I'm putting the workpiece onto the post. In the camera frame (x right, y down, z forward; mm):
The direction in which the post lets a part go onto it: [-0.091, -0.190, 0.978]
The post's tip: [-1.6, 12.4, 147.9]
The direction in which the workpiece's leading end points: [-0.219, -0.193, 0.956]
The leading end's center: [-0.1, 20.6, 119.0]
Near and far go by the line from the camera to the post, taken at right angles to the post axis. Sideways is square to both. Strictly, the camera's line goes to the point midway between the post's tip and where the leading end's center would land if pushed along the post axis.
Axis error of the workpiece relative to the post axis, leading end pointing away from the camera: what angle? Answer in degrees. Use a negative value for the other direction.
-2.2
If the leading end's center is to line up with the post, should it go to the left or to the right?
right
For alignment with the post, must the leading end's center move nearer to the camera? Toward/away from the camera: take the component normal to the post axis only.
yes
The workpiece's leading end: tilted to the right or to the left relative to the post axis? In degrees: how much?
left, 7.1°
